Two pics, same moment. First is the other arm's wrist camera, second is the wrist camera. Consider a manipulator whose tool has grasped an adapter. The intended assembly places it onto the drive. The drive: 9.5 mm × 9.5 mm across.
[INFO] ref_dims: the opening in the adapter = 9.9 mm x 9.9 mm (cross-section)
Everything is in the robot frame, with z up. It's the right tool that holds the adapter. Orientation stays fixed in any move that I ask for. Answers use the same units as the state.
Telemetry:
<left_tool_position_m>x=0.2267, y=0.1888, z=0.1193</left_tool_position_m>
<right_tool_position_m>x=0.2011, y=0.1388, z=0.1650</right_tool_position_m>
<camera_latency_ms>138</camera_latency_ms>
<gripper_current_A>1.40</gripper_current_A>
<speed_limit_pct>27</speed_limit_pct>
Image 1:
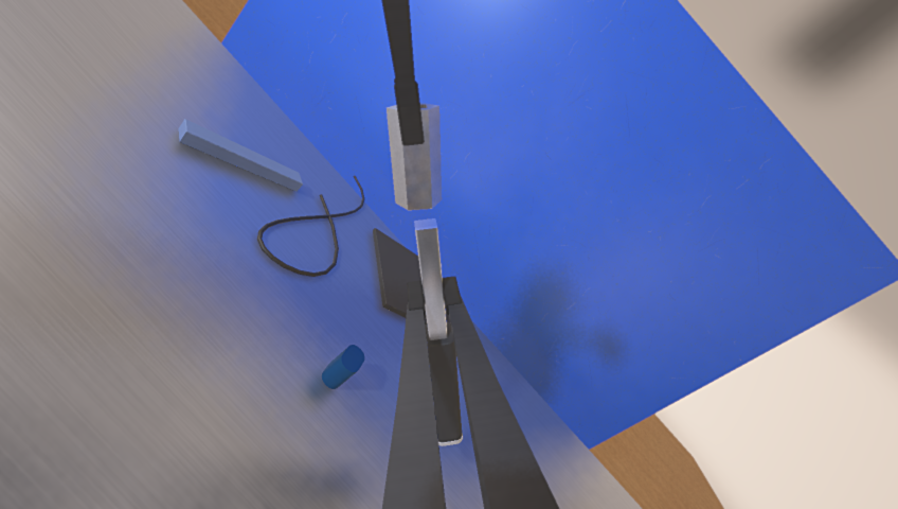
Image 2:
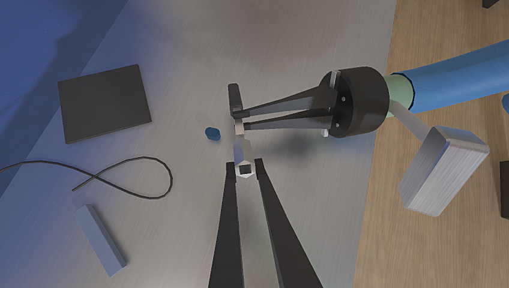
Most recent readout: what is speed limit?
27%
